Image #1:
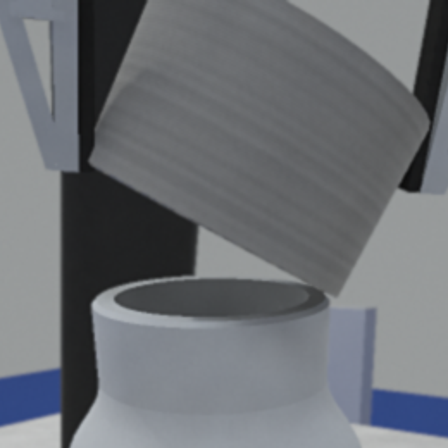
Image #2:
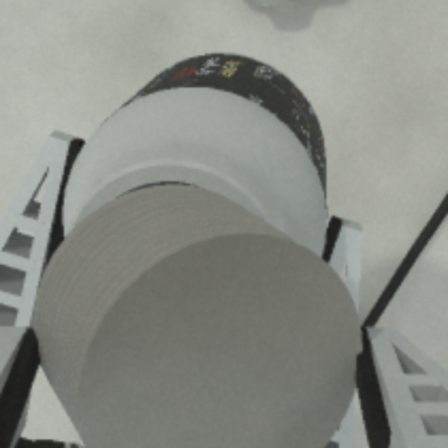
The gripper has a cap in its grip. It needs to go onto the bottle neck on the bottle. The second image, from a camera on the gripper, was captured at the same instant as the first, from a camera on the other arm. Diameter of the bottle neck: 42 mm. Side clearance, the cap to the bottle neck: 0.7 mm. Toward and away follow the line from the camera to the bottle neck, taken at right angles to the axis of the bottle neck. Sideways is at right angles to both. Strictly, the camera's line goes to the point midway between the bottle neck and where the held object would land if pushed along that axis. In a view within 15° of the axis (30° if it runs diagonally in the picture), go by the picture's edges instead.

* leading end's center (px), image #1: [214, 231]
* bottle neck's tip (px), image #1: [211, 295]
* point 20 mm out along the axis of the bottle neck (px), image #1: [208, 172]
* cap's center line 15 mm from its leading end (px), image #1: [256, 143]
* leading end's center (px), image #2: [163, 313]
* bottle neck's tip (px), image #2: [172, 272]
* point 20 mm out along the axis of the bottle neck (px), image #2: [155, 312]
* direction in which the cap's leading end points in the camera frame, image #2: [-0.39, -0.40, 0.83]
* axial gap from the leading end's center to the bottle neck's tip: 11 mm
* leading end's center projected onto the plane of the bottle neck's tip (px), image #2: [172, 291]
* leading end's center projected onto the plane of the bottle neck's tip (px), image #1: [215, 299]

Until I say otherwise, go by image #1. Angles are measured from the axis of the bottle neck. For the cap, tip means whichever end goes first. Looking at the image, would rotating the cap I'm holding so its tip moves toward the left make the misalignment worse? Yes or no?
Yes

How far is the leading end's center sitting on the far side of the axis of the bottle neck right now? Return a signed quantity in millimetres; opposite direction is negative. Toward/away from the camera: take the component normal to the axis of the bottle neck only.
-4

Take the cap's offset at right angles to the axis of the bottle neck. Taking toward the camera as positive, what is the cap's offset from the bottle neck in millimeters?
4 mm

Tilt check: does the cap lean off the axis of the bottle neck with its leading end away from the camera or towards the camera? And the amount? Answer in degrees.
6° towards

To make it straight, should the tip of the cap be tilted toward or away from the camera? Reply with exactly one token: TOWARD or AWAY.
AWAY
